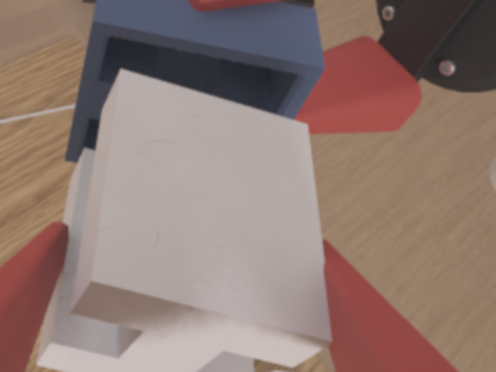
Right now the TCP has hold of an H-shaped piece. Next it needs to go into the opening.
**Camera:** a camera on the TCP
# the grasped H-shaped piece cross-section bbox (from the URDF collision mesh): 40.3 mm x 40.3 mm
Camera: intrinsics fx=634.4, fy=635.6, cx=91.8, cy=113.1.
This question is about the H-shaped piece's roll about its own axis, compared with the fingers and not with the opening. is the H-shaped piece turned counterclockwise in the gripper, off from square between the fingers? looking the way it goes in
no
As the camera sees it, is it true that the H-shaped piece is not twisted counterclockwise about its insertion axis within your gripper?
Yes
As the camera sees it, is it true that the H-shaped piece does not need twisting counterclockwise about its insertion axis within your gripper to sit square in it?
No
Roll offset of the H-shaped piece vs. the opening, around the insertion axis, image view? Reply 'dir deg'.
cw 7
